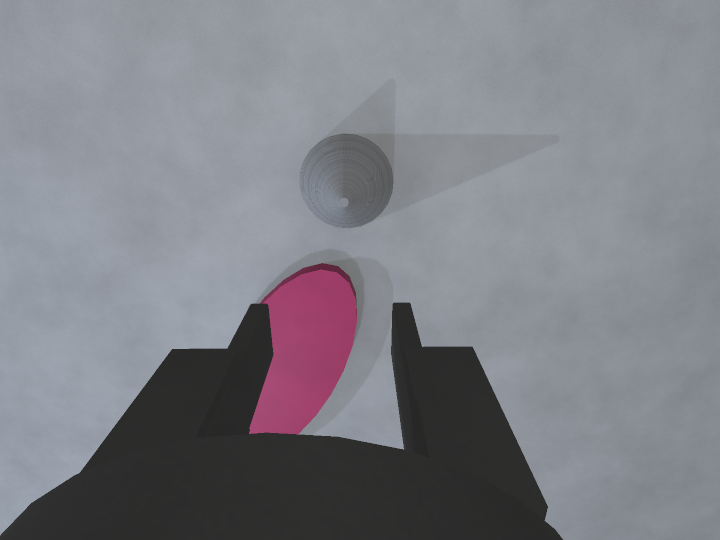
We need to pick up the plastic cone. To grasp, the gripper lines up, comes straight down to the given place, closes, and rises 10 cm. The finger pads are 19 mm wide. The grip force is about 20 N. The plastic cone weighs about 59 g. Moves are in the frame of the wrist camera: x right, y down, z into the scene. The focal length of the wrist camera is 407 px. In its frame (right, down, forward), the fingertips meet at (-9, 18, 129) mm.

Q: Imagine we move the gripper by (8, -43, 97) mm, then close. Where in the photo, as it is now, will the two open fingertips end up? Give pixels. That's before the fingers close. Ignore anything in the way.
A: (323, 225) and (391, 225)

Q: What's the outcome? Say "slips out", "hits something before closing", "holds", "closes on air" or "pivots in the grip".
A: closes on air

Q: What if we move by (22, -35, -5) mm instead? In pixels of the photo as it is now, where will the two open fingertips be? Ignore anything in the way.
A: (340, 215) and (464, 214)

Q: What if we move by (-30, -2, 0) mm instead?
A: (178, 323) and (298, 322)
